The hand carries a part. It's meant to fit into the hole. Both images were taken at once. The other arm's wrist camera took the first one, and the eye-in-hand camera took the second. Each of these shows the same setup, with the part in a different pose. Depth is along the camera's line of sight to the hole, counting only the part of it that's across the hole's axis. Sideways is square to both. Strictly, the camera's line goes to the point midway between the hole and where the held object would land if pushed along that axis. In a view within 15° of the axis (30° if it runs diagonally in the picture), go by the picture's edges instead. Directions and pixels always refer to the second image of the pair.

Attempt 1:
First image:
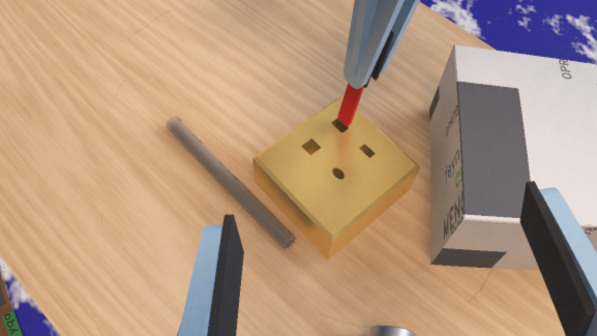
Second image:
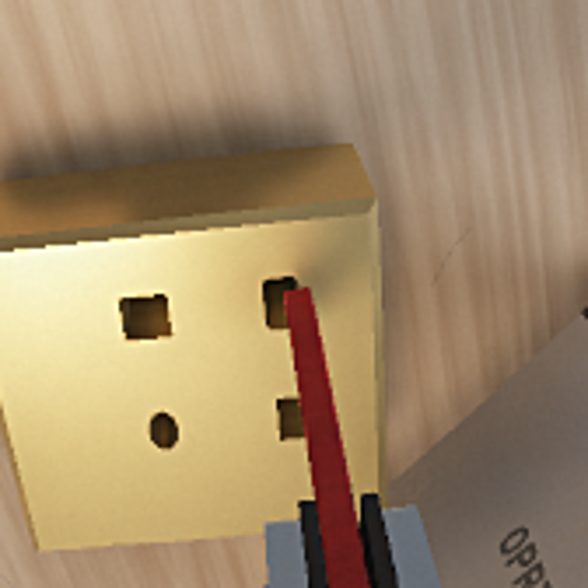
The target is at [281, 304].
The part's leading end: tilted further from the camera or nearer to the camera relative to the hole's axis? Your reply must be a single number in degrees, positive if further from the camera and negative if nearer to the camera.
-5

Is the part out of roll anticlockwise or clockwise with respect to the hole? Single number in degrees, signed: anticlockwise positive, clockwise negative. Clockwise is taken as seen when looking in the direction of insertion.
8

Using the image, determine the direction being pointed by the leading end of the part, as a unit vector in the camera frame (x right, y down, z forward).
[-0.03, -0.50, 0.87]

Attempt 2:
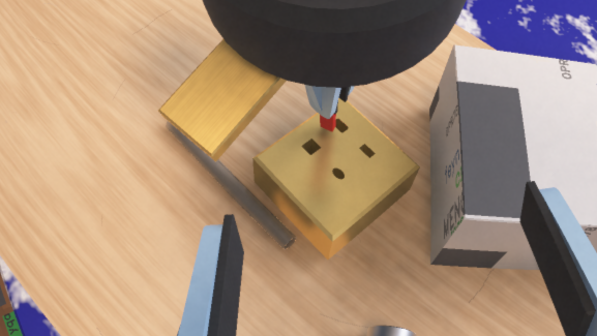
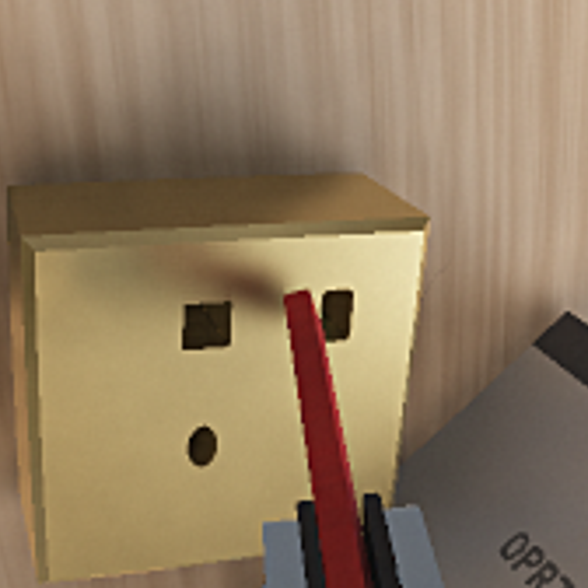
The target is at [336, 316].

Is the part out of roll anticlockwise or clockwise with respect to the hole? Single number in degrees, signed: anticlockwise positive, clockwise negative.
22

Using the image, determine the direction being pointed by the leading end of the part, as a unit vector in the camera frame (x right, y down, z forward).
[-0.02, -0.49, 0.87]
